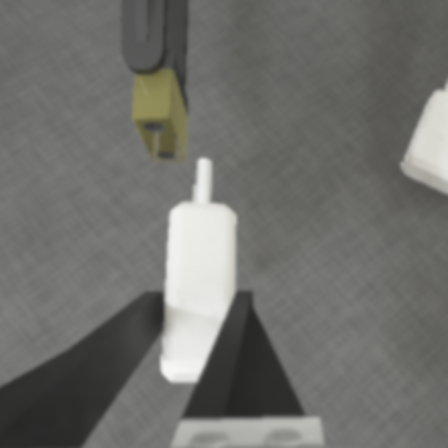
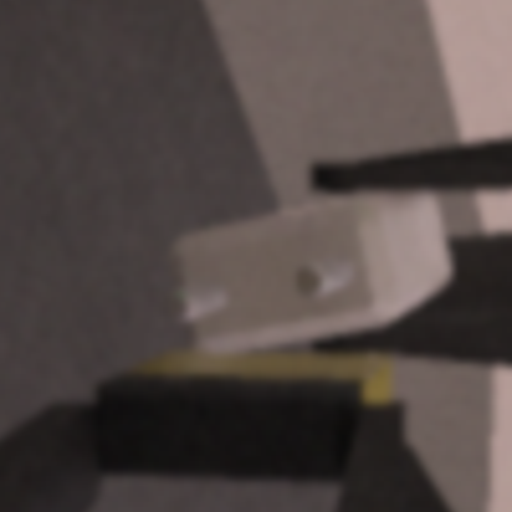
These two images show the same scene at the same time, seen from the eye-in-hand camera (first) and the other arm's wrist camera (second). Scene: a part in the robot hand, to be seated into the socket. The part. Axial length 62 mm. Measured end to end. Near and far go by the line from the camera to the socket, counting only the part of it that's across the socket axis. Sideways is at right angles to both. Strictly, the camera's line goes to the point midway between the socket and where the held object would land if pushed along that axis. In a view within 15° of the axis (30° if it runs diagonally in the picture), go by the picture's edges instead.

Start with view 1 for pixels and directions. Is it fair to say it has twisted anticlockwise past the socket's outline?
No

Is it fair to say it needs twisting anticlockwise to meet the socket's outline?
Yes

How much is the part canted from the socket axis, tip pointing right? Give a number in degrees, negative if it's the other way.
0

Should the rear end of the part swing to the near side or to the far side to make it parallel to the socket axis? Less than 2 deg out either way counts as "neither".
neither

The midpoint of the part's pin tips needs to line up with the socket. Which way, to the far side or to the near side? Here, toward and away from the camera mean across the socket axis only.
Near side

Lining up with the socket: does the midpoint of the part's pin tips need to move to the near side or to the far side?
Near side

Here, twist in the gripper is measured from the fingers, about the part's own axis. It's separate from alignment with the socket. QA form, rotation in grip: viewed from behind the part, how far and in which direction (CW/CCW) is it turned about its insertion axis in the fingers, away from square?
12° CW

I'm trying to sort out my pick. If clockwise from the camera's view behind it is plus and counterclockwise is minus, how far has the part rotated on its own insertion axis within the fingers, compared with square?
12°

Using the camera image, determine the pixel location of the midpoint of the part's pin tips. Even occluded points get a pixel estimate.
(202, 173)

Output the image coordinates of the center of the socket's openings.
(160, 142)

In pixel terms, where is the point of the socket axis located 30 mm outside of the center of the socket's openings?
(155, 235)

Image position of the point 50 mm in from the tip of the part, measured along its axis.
(196, 334)

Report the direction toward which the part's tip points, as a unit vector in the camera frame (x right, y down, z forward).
[-0.02, -0.94, 0.33]

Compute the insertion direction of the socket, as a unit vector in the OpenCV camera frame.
[-0.02, -0.94, 0.33]

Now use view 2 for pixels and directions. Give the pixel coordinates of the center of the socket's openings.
(279, 395)

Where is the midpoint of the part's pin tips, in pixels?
(243, 294)

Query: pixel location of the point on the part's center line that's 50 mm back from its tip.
(337, 258)

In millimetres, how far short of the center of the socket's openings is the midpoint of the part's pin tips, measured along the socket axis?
7 mm

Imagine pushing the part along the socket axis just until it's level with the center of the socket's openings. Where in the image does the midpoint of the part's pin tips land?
(225, 301)

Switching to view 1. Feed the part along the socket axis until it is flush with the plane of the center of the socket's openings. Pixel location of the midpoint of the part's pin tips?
(203, 152)

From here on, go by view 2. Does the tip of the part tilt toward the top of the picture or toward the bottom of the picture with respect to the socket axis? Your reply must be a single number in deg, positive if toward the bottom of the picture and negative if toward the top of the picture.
0
